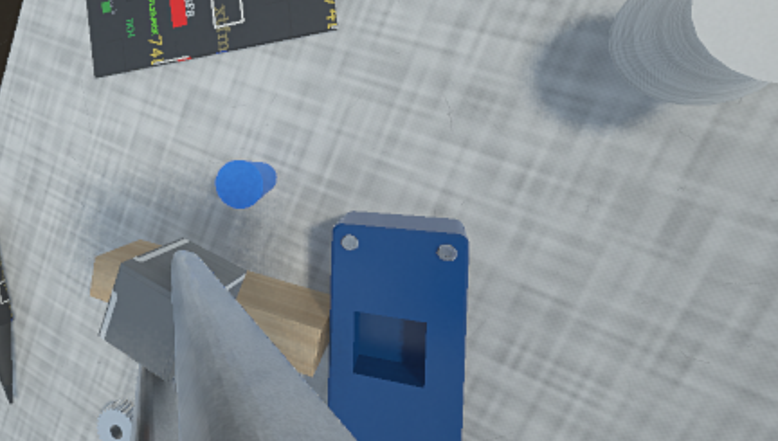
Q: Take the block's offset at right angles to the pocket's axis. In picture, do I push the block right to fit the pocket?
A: Yes

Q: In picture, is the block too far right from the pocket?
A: No

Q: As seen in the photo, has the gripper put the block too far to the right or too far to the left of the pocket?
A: It has put it too far to the left.

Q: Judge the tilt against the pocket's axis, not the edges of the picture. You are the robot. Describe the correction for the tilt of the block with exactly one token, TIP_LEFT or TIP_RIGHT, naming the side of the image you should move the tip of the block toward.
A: TIP_LEFT

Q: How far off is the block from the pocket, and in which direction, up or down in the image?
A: 32 mm up

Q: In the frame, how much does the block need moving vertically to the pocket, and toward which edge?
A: 32 mm, toward the bottom edge

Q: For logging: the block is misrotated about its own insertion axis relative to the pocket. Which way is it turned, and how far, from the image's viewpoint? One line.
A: clockwise 19 degrees

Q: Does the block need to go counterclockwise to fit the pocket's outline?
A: Yes
